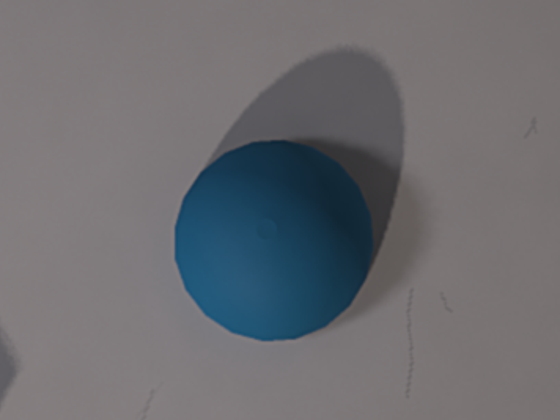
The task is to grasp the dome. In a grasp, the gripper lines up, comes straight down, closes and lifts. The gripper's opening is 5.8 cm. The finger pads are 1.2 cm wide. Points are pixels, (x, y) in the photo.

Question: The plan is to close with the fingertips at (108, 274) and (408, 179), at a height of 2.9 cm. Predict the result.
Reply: The fingers miss it, and close on air.
